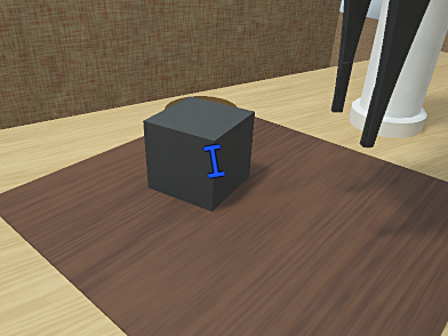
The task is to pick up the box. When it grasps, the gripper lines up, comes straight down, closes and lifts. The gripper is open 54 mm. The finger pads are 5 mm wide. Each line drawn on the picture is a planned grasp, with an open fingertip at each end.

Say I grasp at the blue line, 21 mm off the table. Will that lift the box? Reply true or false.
false
